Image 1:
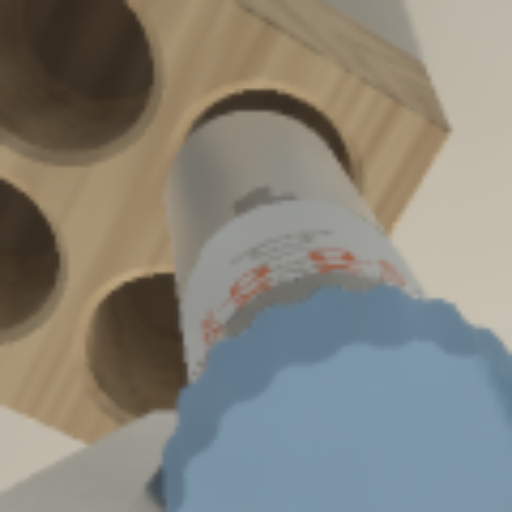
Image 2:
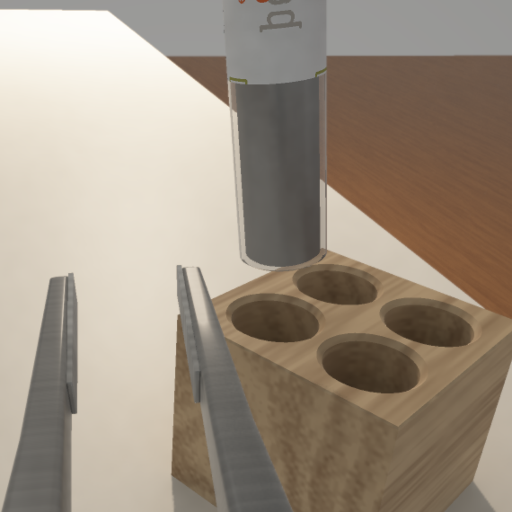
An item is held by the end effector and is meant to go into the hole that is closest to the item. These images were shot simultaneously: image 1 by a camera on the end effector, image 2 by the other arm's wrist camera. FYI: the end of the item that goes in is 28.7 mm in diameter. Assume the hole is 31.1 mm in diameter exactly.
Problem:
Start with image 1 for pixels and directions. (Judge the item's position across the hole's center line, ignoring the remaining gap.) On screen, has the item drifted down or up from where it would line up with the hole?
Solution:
Up
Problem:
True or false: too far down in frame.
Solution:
False
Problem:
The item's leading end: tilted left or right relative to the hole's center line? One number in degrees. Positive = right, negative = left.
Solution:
-8
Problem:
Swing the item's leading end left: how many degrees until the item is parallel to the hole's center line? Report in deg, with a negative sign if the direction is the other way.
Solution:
-8
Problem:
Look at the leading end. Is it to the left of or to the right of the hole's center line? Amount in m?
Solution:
0.000 m
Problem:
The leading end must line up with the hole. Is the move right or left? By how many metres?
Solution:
0.000 m
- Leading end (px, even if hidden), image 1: (257, 199)
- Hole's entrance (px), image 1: (266, 179)
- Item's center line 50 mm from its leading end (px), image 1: (294, 296)
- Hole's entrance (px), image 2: (275, 316)
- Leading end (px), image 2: (283, 255)
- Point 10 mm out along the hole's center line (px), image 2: (278, 291)
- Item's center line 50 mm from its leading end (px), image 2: (277, 100)
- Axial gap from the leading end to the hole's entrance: 0.025 m
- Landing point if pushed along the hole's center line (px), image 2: (275, 320)
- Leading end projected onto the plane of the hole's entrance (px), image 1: (263, 163)
